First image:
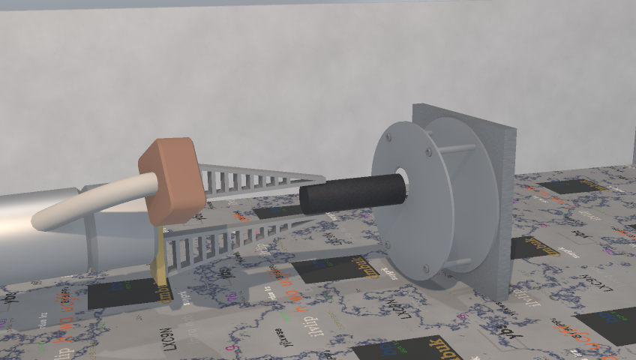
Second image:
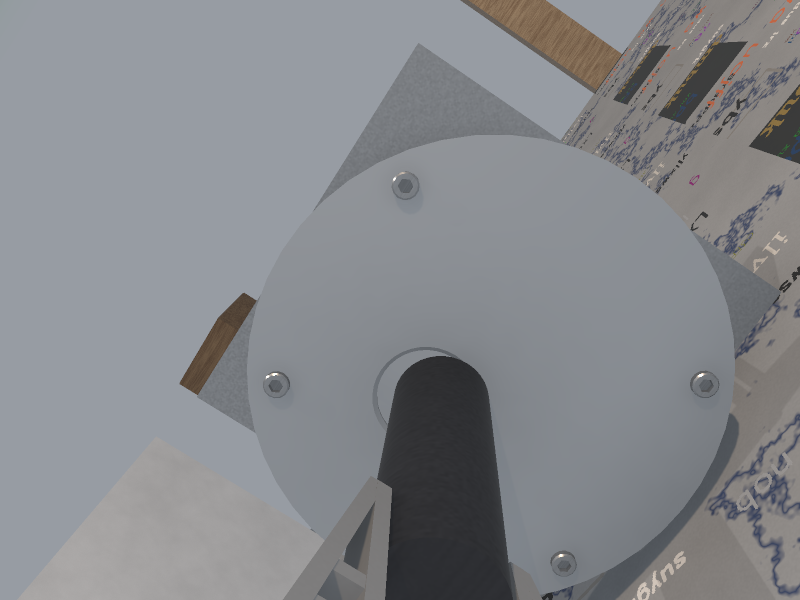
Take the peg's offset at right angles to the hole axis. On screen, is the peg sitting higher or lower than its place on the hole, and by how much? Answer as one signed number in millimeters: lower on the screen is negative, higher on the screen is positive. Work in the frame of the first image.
-3.6 mm
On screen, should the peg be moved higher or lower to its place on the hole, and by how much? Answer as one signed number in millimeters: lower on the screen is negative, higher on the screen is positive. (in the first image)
+3.6 mm
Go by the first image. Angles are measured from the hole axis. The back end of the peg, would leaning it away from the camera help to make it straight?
No
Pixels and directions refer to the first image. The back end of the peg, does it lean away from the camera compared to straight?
Yes
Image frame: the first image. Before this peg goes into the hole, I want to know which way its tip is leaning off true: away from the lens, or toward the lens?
Toward the lens
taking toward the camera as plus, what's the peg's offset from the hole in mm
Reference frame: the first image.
+1.3 mm
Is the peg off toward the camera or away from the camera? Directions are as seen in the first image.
toward the camera
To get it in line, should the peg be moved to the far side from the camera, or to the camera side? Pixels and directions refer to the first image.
To the far side from the camera, 1.3 mm.
